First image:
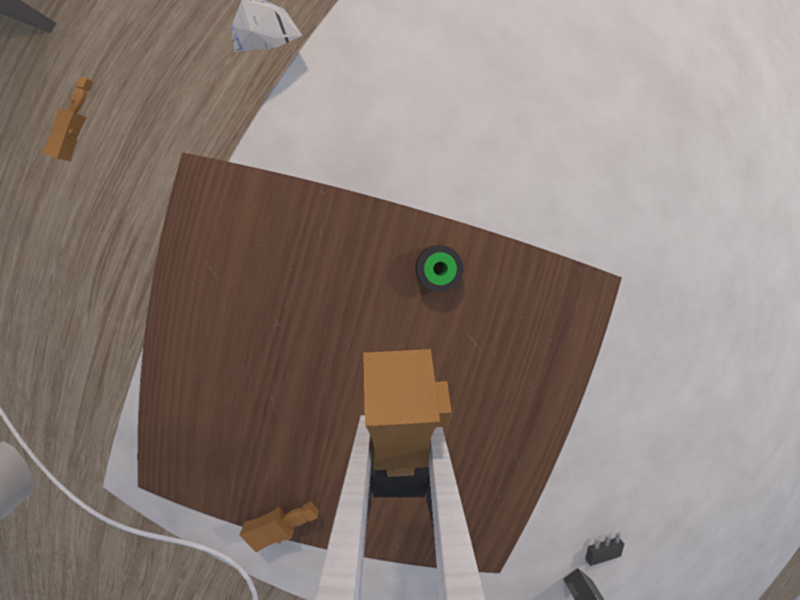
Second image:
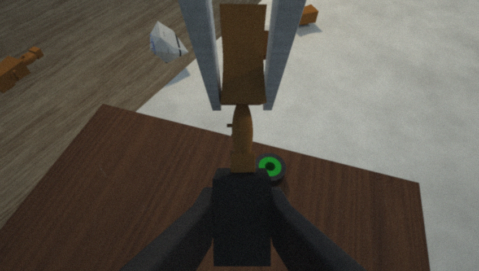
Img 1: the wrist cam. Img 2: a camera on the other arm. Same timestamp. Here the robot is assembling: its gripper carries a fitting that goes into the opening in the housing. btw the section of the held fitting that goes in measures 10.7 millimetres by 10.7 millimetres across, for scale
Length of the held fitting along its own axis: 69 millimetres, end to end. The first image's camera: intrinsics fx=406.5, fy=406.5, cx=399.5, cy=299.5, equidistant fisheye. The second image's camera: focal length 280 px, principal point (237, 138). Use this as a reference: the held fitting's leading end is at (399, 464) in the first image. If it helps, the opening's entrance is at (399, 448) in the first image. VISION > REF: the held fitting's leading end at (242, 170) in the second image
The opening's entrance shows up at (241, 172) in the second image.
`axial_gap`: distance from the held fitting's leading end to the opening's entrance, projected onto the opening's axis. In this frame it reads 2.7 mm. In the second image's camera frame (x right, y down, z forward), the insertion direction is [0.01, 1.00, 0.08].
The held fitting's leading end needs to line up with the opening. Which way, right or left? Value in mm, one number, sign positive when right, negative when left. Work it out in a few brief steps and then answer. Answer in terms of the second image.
Tip at (242, 170), opening at (241, 172)
Gap along the axis ≈ 2.7 mm
Pushed straight in, it lands at (242, 176)
Its miss has a component of 0.7 px right
Scale that way ≈ 2.13 px/mm
Offset = 0.7 / 2.13 = 0.3 mm
So: -0.3
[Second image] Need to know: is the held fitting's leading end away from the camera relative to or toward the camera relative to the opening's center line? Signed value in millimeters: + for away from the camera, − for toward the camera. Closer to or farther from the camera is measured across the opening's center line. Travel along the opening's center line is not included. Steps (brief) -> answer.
The second image: tip at (242, 170), opening at (241, 172)
The first image: tip at (399, 464), opening at (399, 448)
Let g be the gap along the axis, d the offset away from the second image's camera, and s the offset to the right in the second image
s ≈ 0.3 mm
In the second image it looks 1.1 mm out along the axis: 0.98 g + 0.19 d = 1.1
In the first image it looks -6.7 mm out along the axis: 0.34 g + 0.94 d - 0.01 s = -6.7
Solving: g = 2.7 mm, d = -8.1 mm
So: -8.1
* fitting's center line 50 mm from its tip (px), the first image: (399, 414)
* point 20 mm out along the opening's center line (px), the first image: (398, 430)
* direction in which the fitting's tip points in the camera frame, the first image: [0.00, 0.65, 0.76]
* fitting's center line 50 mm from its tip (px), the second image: (241, 57)
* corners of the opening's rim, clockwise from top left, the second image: (230, 170), (253, 170), (254, 174), (229, 175)
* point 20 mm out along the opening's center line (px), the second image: (241, 131)
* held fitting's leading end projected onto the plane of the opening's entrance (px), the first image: (399, 466)
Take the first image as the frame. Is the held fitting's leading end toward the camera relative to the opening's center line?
yes
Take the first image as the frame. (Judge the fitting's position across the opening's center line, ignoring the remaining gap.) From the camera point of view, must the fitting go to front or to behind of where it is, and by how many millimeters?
To behind, 8.1 mm
